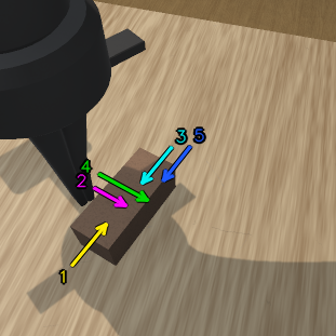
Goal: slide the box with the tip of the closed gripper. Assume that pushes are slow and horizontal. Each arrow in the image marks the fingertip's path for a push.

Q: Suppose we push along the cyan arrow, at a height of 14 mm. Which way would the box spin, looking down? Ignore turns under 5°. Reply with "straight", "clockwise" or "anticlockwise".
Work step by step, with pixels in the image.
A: The push goes from (171, 147) to (142, 182).
In the image, it goes mostly down.
The center of mass is at (128, 204).
The push's line passes through the center of mass.
Pushing down, through the center of mass, slides it with almost no turn.
Answer: straight
